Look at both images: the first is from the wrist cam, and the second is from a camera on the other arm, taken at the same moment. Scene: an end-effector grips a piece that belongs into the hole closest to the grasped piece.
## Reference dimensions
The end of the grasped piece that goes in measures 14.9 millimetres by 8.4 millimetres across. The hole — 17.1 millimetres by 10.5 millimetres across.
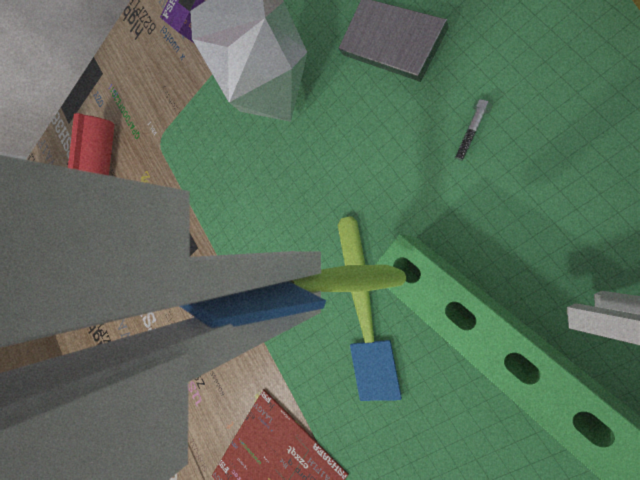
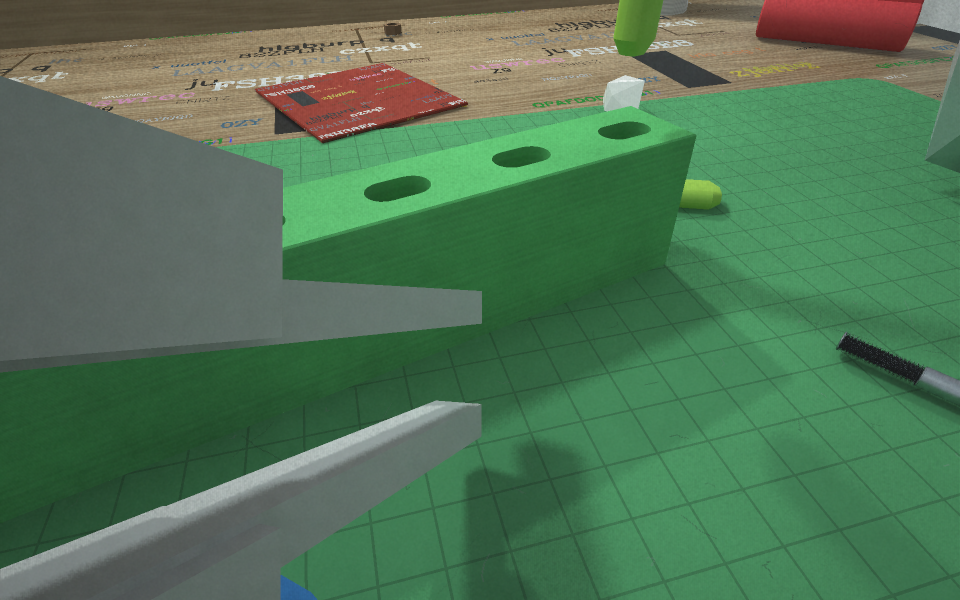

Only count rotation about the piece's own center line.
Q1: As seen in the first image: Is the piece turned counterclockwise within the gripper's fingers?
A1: no
